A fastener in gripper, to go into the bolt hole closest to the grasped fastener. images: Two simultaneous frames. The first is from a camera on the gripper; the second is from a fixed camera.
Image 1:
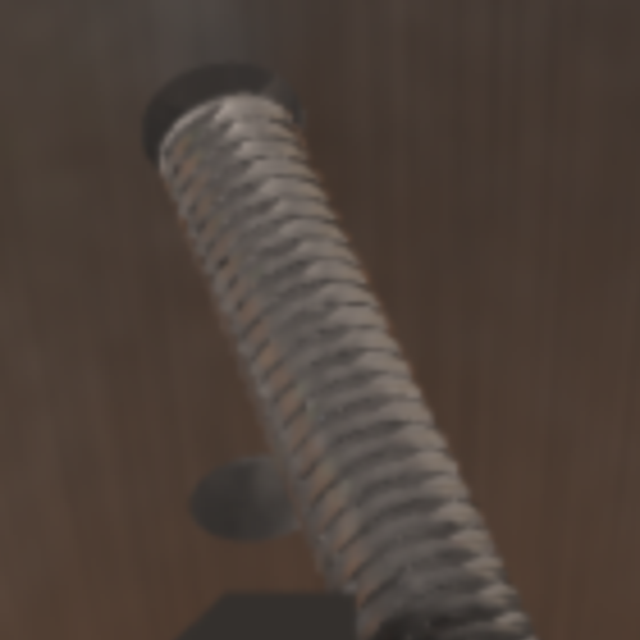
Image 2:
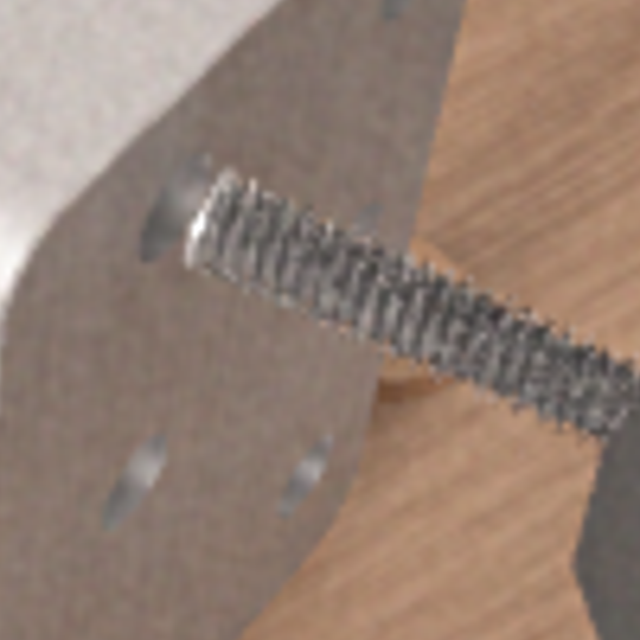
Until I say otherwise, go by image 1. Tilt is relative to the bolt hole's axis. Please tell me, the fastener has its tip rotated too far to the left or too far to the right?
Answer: Too far to the left.

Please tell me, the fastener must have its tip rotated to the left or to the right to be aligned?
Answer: To the right.

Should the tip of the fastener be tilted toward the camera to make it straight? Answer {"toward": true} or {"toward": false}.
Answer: {"toward": false}

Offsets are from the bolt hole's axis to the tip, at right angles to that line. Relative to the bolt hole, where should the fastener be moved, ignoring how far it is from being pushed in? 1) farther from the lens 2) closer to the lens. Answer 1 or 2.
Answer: 1
